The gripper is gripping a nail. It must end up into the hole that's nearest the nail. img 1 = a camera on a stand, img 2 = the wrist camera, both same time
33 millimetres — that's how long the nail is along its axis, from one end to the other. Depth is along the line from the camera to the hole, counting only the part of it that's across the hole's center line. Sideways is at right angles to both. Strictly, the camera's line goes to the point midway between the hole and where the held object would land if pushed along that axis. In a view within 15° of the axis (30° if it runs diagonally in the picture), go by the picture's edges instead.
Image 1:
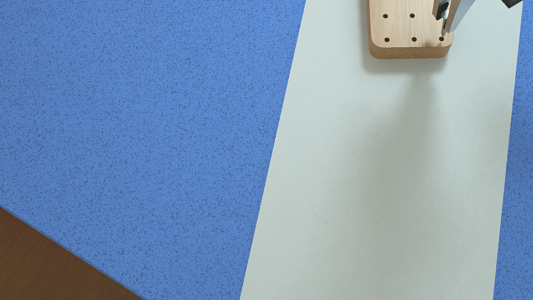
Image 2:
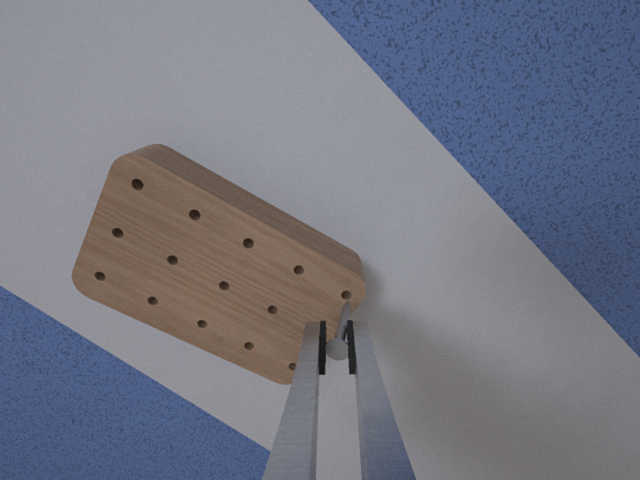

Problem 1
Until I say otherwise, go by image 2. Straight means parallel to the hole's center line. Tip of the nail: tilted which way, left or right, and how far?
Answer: 9° to the right

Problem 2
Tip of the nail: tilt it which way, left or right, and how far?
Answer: 9° to the left
